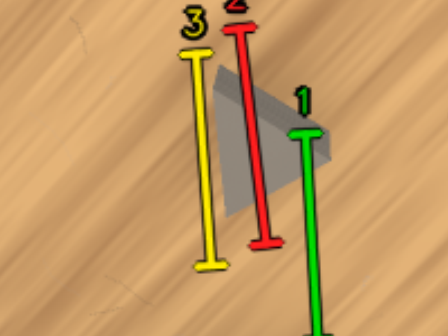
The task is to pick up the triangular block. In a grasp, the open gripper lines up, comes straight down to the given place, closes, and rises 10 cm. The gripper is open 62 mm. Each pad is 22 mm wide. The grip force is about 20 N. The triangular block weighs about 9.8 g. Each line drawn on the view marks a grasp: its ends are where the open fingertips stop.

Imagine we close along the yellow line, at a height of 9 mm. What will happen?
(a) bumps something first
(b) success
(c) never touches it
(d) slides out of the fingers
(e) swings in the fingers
b
